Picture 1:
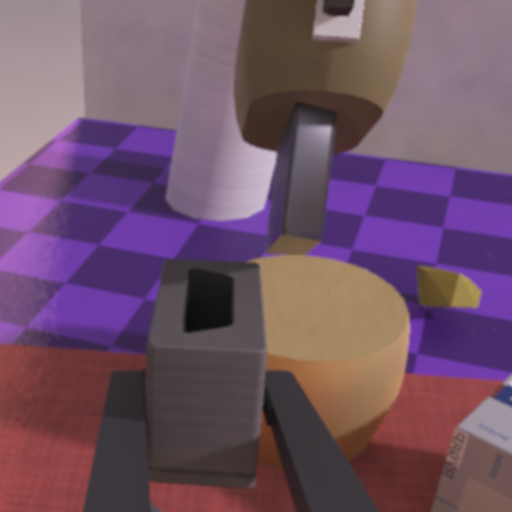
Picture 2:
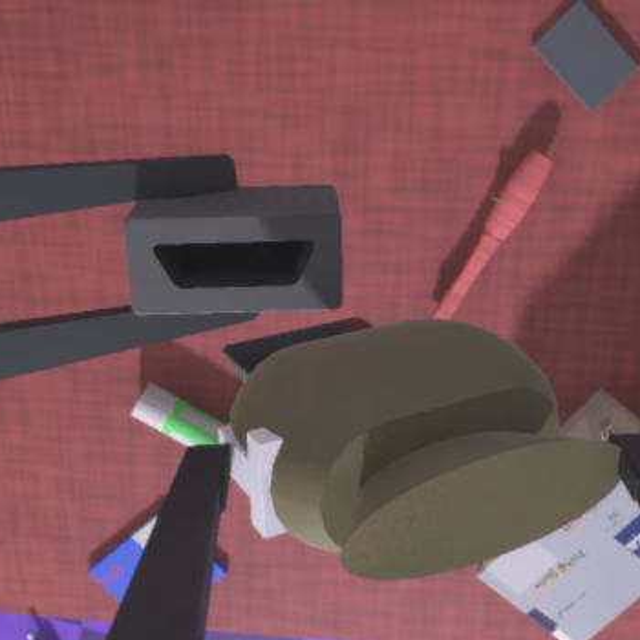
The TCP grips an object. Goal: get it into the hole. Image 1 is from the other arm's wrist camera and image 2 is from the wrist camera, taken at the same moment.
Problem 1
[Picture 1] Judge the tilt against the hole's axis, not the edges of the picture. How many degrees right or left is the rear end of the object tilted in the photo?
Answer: 2.2° right.
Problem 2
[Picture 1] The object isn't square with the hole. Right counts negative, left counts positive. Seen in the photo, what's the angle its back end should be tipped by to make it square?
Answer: 2.2°
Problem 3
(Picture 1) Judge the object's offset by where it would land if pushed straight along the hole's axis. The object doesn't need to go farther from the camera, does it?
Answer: No, it doesn't.
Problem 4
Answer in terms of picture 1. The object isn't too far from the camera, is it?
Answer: Yes, it is.
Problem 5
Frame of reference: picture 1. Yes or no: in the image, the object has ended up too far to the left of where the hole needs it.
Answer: No
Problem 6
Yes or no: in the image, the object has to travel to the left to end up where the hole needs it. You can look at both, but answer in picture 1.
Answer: Yes
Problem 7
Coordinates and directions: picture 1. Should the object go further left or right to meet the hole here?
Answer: left
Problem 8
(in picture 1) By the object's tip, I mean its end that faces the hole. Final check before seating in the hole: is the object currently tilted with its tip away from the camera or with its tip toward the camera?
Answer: It is tilted with its tip 26.1° toward the camera.
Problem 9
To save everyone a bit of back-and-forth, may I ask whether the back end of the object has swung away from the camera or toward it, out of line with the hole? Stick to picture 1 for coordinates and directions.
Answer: Away
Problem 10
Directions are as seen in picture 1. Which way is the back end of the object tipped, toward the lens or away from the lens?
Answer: Away from the lens
